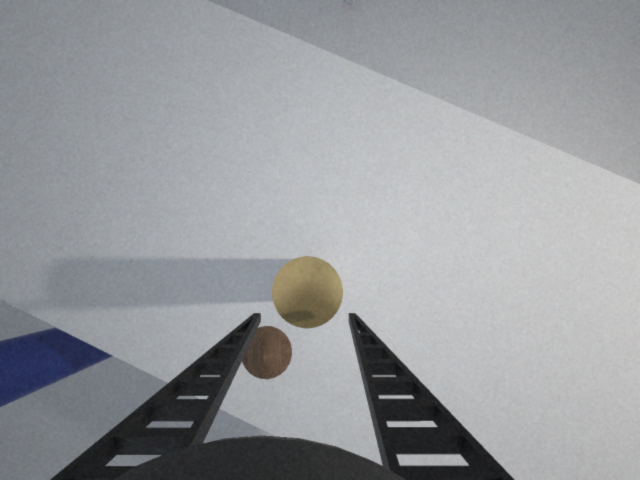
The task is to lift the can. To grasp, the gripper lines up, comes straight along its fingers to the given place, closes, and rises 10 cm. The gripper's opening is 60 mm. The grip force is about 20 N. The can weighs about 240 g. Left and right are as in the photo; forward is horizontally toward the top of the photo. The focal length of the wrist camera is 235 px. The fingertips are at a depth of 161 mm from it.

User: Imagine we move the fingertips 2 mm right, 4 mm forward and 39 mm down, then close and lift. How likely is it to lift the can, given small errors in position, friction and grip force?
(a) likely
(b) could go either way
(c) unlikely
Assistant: a

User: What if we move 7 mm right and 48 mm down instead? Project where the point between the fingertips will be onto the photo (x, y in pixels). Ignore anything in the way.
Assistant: [316, 304]

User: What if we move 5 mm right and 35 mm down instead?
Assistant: [313, 307]

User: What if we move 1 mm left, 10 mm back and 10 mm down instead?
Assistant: [303, 328]

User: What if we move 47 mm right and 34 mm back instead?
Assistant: [374, 368]

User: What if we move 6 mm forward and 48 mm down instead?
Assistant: [308, 297]

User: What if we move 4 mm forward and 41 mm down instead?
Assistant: [307, 301]

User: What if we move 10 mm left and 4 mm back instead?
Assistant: [289, 322]

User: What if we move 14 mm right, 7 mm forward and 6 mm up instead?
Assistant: [325, 308]
